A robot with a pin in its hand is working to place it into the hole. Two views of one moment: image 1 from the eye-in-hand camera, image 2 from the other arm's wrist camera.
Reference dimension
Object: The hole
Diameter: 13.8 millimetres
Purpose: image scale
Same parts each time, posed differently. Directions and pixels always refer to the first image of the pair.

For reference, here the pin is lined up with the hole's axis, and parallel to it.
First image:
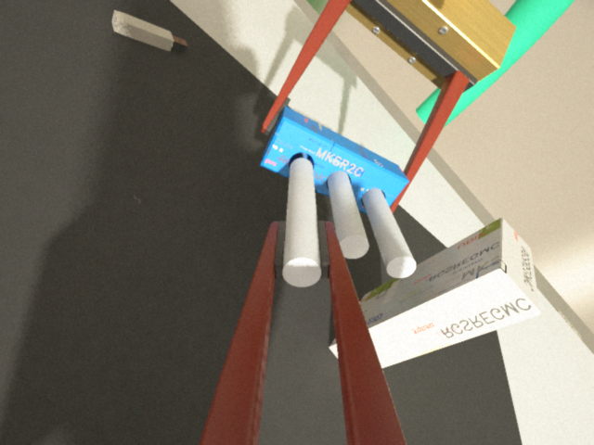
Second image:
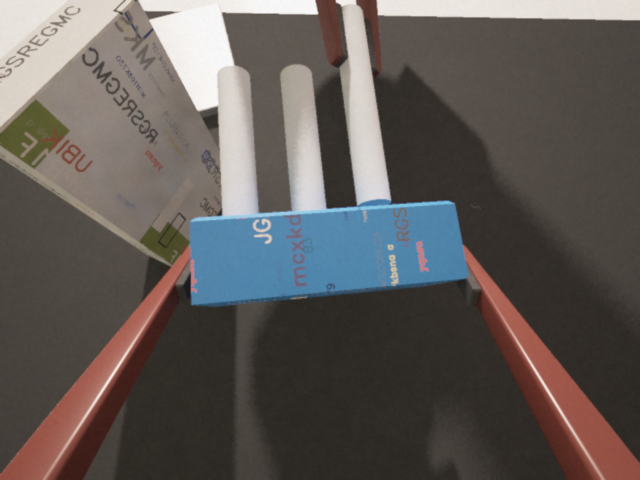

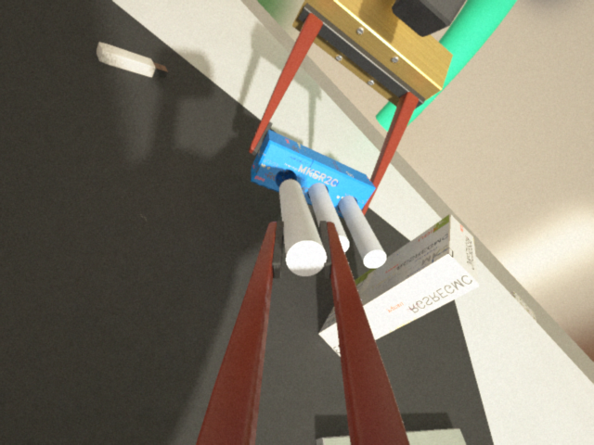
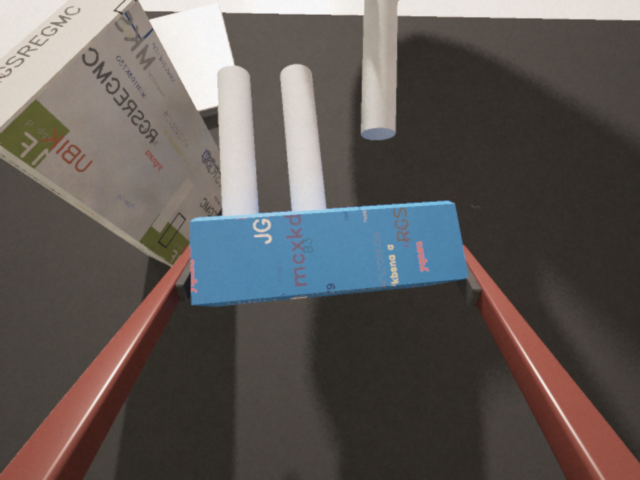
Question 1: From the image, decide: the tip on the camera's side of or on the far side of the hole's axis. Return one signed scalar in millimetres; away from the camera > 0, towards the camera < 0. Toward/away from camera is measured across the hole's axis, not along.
-6.7

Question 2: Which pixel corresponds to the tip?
(290, 190)

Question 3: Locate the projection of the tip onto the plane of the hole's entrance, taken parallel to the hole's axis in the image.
(286, 169)

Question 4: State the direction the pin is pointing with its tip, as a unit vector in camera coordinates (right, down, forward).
[-0.08, -0.36, 0.93]

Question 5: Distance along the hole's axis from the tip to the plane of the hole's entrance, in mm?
28.9 mm
